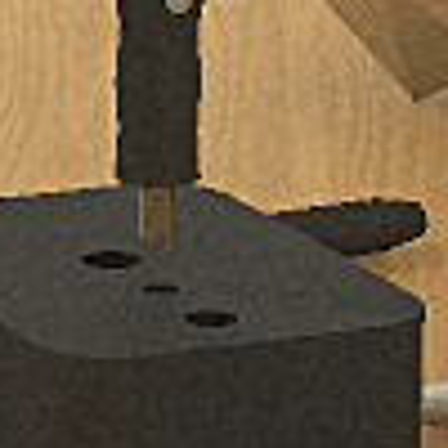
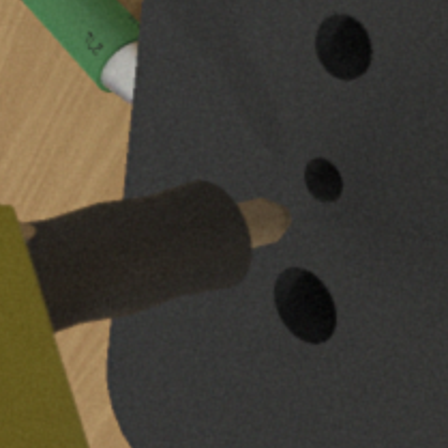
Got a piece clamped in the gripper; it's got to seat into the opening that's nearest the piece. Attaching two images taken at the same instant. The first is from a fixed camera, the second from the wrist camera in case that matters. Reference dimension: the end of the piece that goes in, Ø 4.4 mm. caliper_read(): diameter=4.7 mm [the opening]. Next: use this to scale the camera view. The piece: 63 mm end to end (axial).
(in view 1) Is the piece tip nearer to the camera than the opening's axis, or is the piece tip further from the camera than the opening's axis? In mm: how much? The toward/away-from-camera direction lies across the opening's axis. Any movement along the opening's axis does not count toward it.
3.8 mm further
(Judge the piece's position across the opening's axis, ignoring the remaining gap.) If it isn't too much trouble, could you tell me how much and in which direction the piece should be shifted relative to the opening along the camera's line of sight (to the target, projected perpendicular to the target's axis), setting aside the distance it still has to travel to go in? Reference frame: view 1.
3.8 mm toward the camera
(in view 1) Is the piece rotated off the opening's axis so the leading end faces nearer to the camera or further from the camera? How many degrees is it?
0°
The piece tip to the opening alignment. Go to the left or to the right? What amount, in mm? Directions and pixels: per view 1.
0.6 mm right
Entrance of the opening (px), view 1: (160, 288)
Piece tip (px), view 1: (156, 251)
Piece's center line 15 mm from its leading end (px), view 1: (157, 133)
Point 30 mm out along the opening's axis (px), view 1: (163, 48)
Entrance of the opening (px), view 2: (323, 180)
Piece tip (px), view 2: (282, 216)
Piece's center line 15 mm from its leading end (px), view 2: (165, 245)
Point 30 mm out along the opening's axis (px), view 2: (80, 238)
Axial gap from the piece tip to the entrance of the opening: 3.6 mm
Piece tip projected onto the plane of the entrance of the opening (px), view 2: (309, 209)
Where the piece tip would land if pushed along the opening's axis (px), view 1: (156, 280)
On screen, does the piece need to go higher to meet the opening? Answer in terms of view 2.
Yes
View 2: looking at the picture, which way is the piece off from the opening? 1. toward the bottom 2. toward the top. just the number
1
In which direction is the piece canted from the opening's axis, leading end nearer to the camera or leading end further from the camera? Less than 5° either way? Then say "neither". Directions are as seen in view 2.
neither
